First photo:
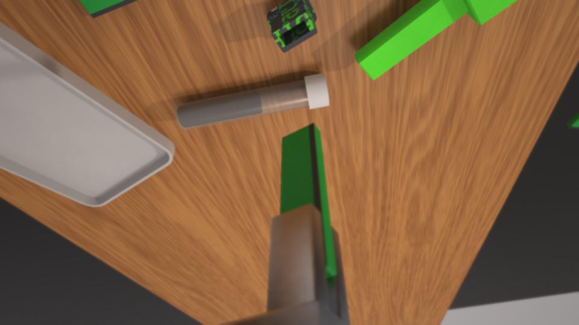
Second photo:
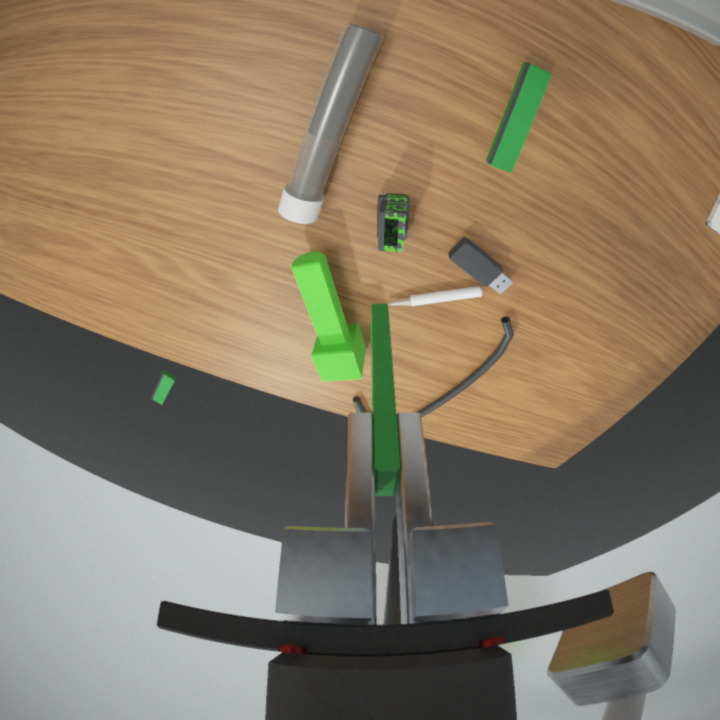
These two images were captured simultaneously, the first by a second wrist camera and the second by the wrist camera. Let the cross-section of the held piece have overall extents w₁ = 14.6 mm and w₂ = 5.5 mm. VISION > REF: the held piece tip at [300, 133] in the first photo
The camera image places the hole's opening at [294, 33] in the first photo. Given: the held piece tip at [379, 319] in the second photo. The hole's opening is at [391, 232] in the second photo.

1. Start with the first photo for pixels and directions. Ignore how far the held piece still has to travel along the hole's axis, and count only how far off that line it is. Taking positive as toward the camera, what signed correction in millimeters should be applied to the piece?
+2.3 mm

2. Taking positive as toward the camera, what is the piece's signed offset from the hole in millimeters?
-2.3 mm

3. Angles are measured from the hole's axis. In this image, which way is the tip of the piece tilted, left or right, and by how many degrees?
Right, 3 degrees

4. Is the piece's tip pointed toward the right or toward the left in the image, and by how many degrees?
Toward the right, 3°

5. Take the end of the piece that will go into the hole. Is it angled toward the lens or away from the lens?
Away from the lens
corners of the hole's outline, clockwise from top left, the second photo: [384, 218], [398, 218], [397, 246], [383, 245]
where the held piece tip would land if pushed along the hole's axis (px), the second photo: [390, 224]
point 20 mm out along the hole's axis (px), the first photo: [297, 51]
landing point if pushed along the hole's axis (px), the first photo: [287, 38]
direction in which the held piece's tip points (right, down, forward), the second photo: [0.00, -0.69, 0.73]

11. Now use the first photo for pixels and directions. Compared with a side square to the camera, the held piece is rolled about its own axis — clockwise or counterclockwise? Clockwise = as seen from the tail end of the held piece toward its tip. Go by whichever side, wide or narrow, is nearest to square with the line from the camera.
counterclockwise
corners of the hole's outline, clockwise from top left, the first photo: [278, 36], [304, 20], [310, 31], [285, 46]
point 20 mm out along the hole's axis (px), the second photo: [389, 250]
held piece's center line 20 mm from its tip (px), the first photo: [302, 168]
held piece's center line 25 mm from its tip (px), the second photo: [381, 372]

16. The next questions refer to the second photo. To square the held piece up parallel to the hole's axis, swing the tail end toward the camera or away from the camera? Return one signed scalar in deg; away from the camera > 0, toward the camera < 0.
2

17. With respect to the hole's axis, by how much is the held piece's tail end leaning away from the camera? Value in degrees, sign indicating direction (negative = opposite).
-2

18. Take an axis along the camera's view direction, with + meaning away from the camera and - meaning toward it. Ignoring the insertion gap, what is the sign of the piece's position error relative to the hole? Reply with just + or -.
-
